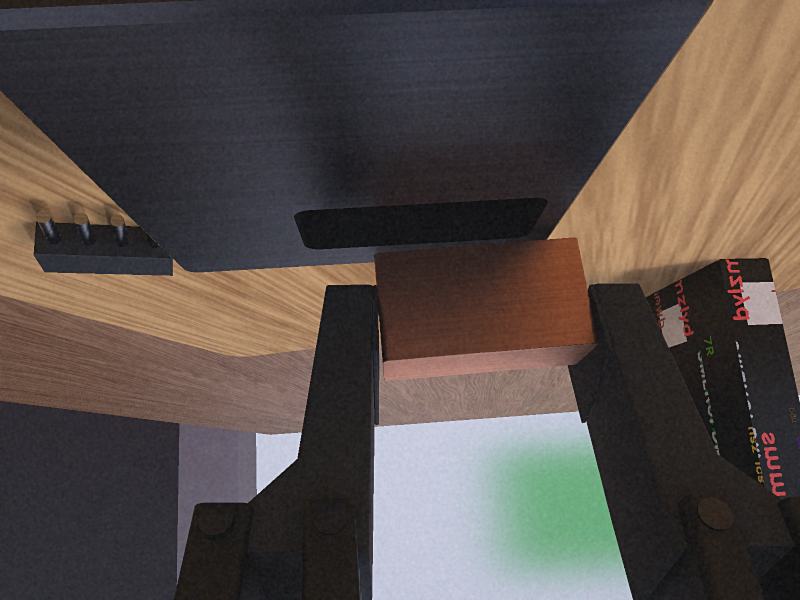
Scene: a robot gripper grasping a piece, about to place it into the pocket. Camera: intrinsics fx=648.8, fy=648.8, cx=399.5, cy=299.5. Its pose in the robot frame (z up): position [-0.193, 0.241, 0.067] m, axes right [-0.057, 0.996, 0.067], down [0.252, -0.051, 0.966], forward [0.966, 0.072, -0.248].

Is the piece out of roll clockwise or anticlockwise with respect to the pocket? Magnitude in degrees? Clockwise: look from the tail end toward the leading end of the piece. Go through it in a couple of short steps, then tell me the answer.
Across its leading end, its midline runs from (375, 269) to (568, 253)
Matched to the pocket, that would run from (375, 269) to (568, 253)
So it's rolled about 0°
Answer: 0°

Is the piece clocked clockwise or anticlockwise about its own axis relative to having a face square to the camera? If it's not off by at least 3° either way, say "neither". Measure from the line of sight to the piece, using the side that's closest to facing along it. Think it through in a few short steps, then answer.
Across its leading end, its midline runs from (375, 269) to (568, 253)
Square to the camera, that would run from (376, 275) to (570, 247)
So it's rolled about 10° clockwise
Answer: clockwise

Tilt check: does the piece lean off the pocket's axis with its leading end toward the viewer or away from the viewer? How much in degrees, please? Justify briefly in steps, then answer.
If it were straight, the piece would be seen about 73° from end-on
It's seen about 68° from end-on
Its tail end leans 73 - 68 = 5° toward the viewer, so its leading end points away from the viewer
Answer: 5° away

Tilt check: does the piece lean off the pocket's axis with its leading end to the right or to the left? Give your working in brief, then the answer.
Leading end at (472, 261)
20 mm back along its center line: (485, 358)
If it were straight, that would be at (482, 361)
The difference has a component of 3.4 px to the right
At about 5.31 px/mm, that's 3.4 / 5.31 = 0.6 mm
Its tail end leans asin(0.6 / 20) = 2° that way, so its leading end points to the left
Answer: left

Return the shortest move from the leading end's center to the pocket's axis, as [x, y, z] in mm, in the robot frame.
[-14.7, -11.6, 0.0]

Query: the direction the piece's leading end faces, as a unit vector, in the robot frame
[0.09, -0.02, -1.00]

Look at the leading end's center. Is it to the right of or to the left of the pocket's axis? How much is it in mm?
9.1 mm right

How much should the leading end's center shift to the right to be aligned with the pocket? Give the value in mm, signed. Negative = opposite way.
-9.1

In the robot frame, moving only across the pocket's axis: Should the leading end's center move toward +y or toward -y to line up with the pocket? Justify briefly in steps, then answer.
Move to the right ≈ -9.1 mm, along [-0.16, 0.99, 0.00]
Move away from the viewer ≈ -16.4 mm, along [0.99, 0.16, 0.00]
y: -9.1 × 0.99 + -16.4 × 0.16 = -11.6 mm
Answer: -y

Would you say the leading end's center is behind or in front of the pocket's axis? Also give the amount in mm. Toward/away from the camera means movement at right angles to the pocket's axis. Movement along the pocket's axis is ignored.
16.4 mm behind

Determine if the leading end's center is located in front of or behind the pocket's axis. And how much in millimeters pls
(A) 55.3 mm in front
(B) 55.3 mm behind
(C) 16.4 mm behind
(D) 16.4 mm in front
C

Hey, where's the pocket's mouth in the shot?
(419, 225)

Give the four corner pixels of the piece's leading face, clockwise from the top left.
(373, 252), (578, 236), (558, 268), (376, 283)

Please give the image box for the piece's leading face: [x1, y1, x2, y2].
[373, 236, 578, 283]

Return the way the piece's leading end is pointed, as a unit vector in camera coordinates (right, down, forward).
[-0.09, -0.94, 0.34]

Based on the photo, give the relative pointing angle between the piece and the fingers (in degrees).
24

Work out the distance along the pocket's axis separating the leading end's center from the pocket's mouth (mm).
2.4

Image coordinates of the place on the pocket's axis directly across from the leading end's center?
(420, 238)

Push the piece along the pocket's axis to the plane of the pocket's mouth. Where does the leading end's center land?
(471, 249)
